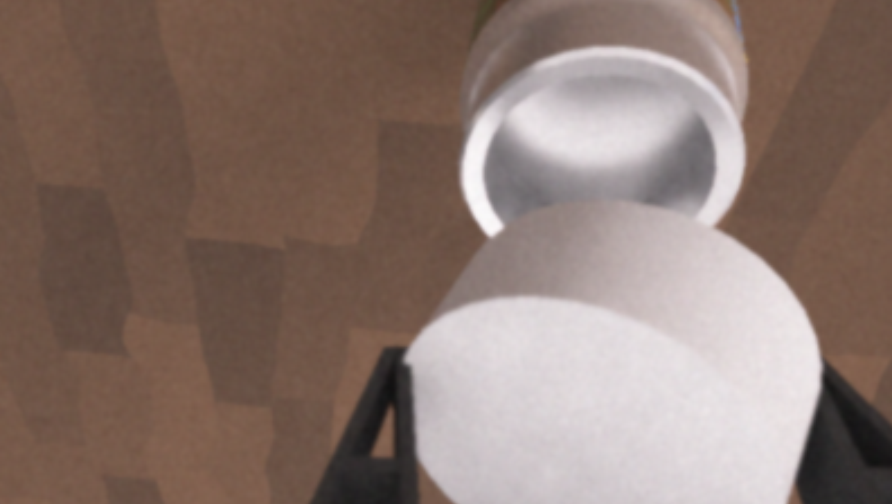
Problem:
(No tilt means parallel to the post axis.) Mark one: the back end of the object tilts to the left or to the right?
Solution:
left
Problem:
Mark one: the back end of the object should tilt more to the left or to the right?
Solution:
right
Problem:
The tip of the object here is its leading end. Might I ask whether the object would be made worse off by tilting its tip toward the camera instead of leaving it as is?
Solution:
No
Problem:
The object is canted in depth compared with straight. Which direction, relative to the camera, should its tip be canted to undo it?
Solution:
Toward the camera
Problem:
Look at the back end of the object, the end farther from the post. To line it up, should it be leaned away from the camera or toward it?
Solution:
Away
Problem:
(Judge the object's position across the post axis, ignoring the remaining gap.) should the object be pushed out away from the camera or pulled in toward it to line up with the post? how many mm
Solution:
pulled in toward the camera, 5.3 mm
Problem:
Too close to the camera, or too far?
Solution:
Too far.
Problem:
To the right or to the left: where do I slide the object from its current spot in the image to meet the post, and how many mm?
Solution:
To the left, 4.4 mm
